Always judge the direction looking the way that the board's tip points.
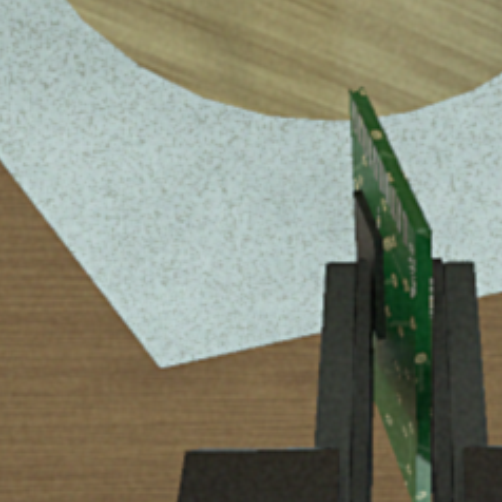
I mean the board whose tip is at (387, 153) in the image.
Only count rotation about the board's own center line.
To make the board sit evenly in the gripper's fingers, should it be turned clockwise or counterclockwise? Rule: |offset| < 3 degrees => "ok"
counterclockwise
